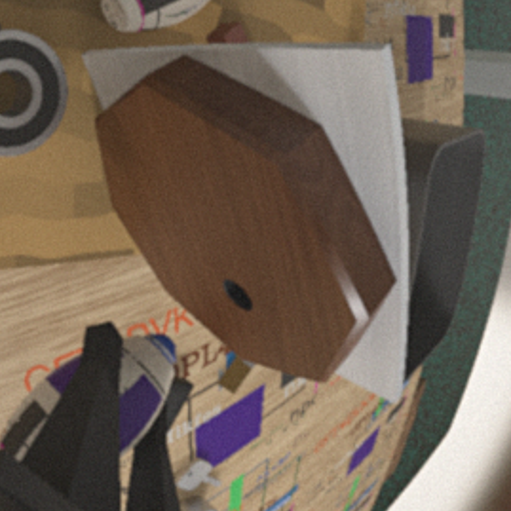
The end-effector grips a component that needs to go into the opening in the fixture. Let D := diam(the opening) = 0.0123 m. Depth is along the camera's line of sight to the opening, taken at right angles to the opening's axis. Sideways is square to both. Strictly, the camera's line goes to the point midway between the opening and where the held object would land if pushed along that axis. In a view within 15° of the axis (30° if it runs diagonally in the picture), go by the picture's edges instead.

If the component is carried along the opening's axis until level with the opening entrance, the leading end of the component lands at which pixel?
(234, 284)
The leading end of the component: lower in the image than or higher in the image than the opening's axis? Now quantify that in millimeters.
Higher, 3.3 mm
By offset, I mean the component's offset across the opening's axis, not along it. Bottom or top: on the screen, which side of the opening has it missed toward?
top
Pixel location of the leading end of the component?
(169, 340)
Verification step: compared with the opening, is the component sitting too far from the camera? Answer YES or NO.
NO
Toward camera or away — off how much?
3.9 mm toward the camera.
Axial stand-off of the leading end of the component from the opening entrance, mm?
27.1 mm
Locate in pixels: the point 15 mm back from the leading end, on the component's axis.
(131, 375)
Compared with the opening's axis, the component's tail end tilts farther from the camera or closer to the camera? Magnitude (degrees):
Closer, 0.5 degrees
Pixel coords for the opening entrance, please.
(237, 295)
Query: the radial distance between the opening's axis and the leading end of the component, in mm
5.1 mm
